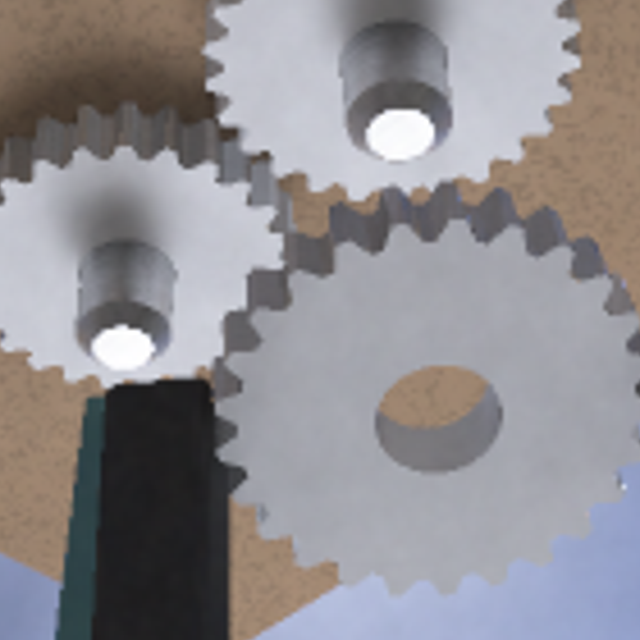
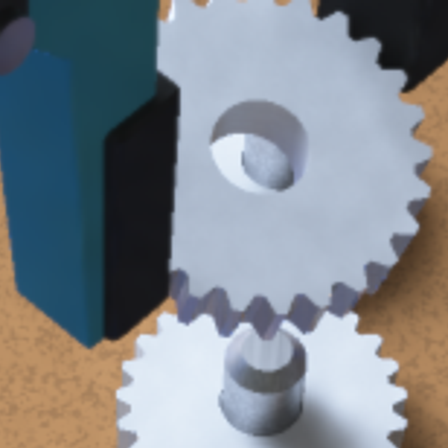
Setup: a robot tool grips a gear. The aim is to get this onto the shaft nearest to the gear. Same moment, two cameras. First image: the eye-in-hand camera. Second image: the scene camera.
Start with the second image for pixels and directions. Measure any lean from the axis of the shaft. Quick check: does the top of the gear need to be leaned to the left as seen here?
Yes.

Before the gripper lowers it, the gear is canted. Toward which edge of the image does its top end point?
Right
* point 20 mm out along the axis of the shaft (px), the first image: (415, 281)
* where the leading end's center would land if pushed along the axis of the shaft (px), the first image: (408, 174)
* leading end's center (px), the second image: (246, 178)
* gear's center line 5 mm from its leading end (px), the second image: (256, 156)
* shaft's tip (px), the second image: (267, 349)
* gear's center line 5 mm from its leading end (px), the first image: (435, 406)
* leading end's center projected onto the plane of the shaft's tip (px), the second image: (234, 327)
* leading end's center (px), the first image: (428, 376)
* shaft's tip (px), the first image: (400, 134)

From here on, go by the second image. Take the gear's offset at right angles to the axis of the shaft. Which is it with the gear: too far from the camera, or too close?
Too far from the camera, 2.9 mm.
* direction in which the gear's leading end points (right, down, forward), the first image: [-0.11, -0.60, 0.79]

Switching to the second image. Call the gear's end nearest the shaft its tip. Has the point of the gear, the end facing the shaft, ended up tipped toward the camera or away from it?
Away from it
